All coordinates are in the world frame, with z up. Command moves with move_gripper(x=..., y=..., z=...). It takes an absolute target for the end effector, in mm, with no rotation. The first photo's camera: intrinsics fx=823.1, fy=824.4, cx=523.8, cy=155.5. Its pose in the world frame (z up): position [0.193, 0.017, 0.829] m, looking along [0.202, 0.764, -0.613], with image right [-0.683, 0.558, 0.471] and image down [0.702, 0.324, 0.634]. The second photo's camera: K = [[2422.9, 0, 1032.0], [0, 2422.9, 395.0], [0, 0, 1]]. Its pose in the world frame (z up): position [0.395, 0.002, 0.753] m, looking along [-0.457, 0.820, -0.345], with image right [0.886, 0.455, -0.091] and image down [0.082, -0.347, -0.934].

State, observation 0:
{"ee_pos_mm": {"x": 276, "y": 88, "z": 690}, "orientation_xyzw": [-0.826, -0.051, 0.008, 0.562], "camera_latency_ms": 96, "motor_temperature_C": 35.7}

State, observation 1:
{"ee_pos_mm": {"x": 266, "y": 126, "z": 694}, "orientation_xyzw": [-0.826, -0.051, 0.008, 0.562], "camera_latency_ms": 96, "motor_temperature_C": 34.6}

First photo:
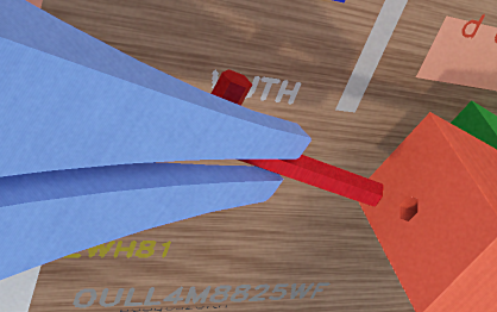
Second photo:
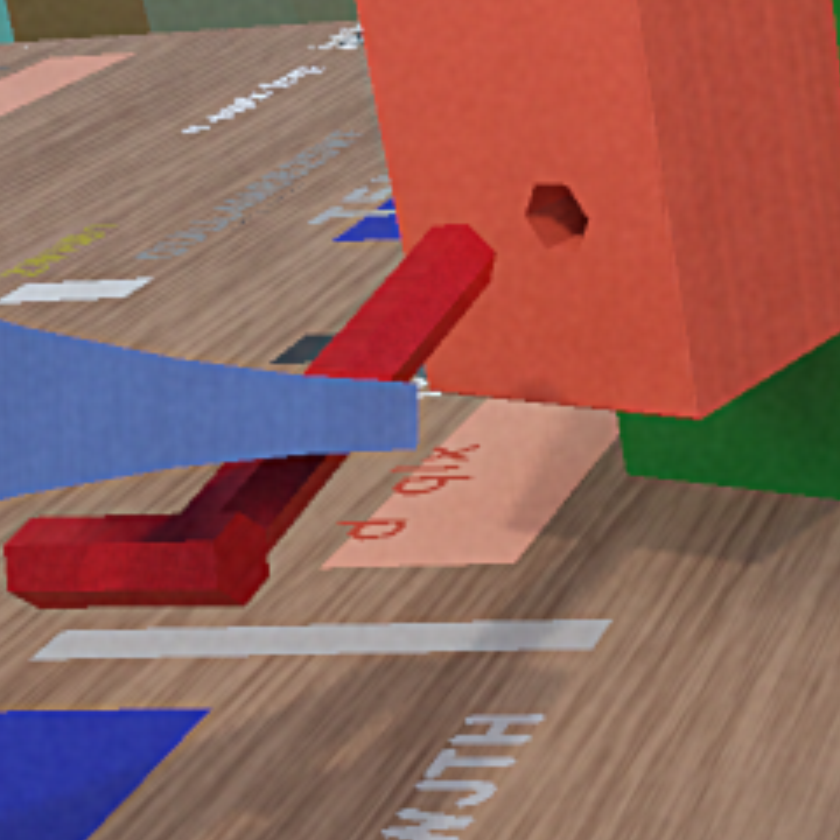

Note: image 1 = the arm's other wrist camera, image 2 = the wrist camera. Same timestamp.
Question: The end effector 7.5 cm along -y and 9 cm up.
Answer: move_gripper(x=266, y=51, z=784)
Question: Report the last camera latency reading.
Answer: 96 ms
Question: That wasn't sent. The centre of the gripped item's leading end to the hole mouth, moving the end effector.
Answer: move_gripper(x=266, y=138, z=693)
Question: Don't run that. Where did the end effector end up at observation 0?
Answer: {"x": 276, "y": 88, "z": 690}
